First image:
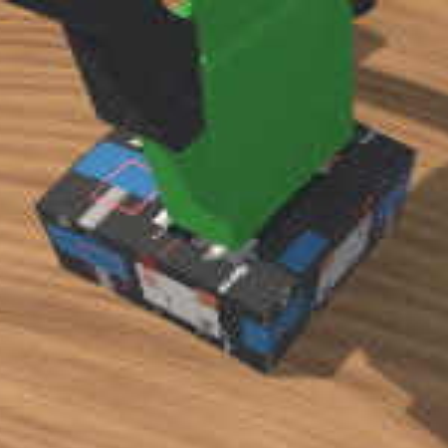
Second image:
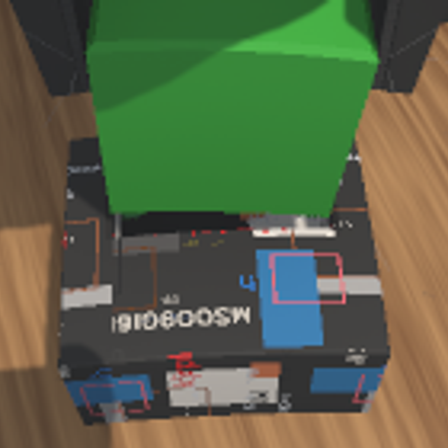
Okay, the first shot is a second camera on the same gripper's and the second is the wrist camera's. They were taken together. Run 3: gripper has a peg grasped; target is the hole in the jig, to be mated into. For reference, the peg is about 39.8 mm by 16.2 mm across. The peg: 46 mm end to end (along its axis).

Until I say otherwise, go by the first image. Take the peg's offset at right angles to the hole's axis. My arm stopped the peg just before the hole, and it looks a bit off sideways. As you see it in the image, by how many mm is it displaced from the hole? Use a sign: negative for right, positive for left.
-1.1 mm
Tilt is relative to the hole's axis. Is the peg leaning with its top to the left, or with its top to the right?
Top to the left
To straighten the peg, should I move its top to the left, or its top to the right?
Top to the right
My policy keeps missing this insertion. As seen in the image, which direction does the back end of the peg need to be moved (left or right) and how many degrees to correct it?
Right, 6 degrees
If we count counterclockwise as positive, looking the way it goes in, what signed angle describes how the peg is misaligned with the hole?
-2°
